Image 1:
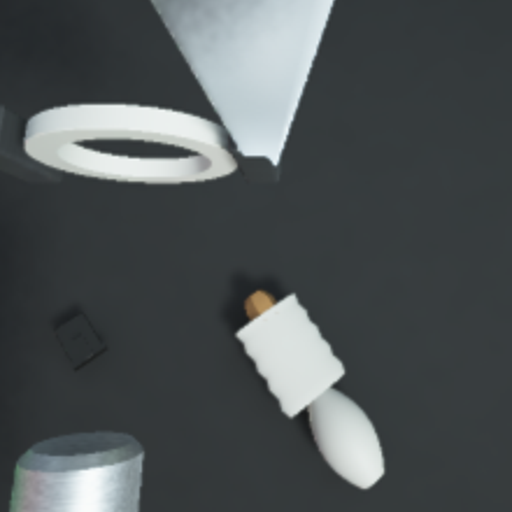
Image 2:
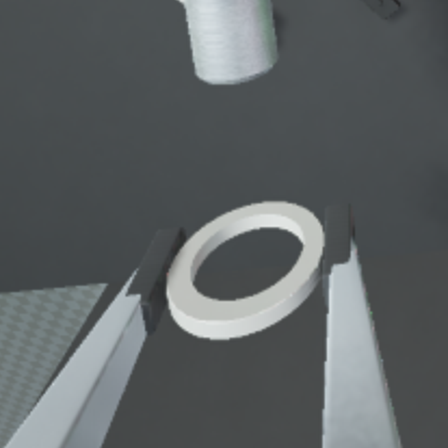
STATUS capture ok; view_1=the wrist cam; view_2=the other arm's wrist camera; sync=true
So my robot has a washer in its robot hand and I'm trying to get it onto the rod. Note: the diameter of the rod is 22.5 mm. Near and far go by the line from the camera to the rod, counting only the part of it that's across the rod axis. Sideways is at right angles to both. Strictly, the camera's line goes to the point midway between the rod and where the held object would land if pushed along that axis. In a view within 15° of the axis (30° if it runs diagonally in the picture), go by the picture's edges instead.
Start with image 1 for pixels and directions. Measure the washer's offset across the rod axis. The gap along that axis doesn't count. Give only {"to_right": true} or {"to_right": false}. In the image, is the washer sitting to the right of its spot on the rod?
{"to_right": true}

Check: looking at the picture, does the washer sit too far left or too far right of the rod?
Too far right

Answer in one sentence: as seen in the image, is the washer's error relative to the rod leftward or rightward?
Its error is rightward.

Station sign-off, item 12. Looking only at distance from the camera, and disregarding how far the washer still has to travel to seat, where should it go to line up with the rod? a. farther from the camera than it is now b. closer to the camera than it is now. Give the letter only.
a
